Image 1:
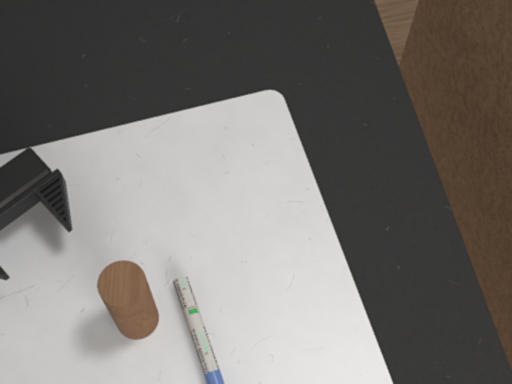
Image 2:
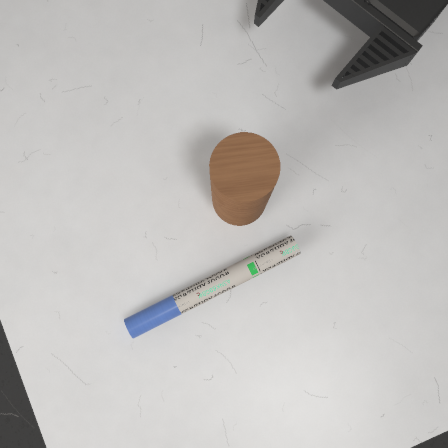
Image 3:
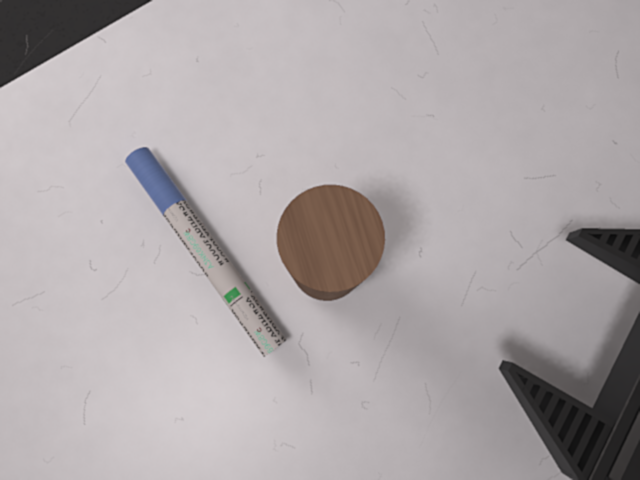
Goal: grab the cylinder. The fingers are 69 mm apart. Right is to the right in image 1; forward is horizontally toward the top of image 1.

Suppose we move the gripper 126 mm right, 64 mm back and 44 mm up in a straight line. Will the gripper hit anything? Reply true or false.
true
